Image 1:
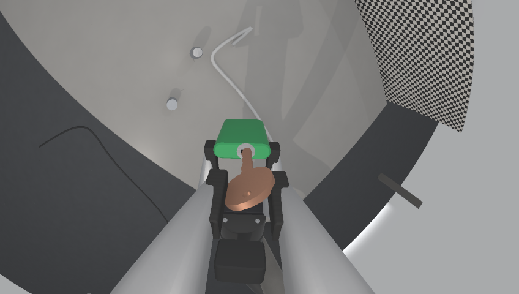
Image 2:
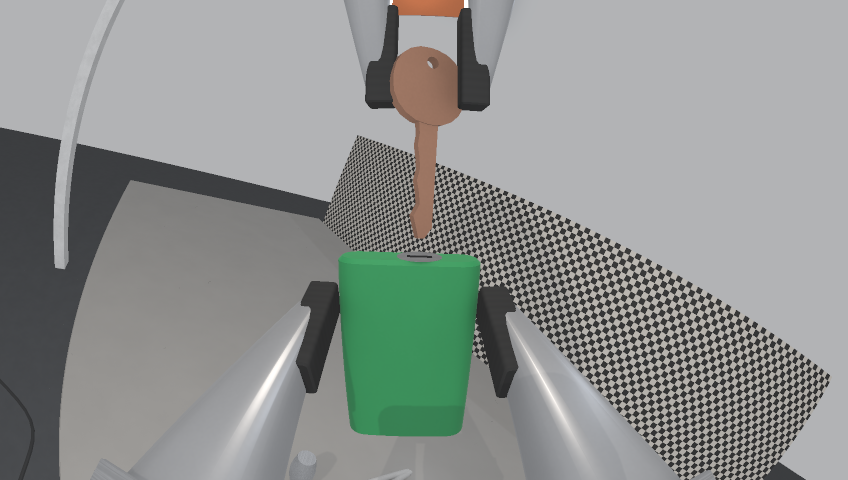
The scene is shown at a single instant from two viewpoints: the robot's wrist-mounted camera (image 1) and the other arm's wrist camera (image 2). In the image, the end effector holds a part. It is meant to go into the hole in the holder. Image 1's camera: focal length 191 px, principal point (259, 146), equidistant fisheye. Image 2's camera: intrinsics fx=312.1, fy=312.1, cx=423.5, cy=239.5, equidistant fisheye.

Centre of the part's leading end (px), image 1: (245, 149)
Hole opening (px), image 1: (245, 151)
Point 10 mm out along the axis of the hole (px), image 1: (245, 158)
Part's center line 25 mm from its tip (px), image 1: (246, 166)
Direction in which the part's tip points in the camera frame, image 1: [-0.09, -0.36, 0.93]
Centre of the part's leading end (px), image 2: (419, 238)
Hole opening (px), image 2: (419, 256)
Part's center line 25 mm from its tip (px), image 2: (424, 151)
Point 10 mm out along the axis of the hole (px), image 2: (420, 220)
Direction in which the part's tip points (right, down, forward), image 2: [-0.06, 0.99, 0.12]
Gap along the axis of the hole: 5 mm
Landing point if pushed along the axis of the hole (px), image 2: (418, 253)
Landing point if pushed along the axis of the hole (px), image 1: (245, 146)
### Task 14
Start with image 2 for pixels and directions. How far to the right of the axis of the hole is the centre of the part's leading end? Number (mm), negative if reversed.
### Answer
0
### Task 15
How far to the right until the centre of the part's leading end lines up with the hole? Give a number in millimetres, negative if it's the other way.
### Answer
0
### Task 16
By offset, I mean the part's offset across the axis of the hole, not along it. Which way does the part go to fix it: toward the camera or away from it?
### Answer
Toward the camera, 4 mm.
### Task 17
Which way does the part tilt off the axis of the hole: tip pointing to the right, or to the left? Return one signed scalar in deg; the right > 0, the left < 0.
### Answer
-1
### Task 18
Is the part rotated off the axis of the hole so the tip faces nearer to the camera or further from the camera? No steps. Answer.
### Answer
Nearer
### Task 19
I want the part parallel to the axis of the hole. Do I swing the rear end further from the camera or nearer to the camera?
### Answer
Nearer
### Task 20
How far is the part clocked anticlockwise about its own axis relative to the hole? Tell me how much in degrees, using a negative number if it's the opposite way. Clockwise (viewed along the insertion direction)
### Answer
29
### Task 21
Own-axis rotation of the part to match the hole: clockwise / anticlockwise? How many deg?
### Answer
Clockwise, 29°
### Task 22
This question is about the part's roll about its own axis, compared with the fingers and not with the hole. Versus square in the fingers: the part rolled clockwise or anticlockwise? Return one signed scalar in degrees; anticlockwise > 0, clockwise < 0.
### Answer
29
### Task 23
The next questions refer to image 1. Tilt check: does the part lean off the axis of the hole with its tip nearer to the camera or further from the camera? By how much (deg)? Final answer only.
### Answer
Further, 3°
